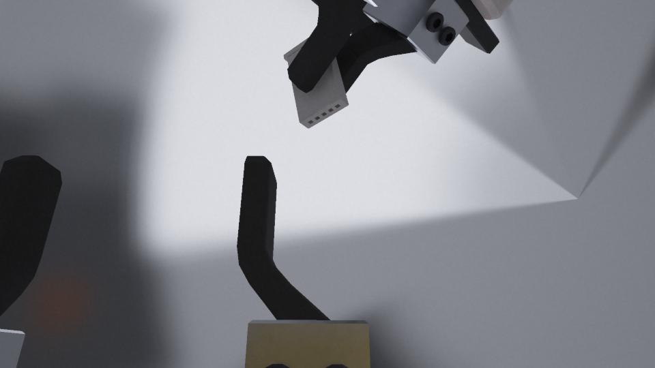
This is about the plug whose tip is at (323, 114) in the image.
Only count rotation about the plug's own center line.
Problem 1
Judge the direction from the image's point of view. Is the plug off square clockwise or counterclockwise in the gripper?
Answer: Clockwise
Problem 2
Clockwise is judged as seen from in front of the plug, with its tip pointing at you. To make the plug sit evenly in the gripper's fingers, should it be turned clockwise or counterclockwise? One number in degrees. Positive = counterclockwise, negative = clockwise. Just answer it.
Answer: 7
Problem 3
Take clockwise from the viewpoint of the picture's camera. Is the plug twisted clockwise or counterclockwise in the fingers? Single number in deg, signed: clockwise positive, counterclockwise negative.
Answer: 7
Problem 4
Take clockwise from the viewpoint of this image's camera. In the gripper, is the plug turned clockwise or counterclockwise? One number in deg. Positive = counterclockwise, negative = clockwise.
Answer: -7
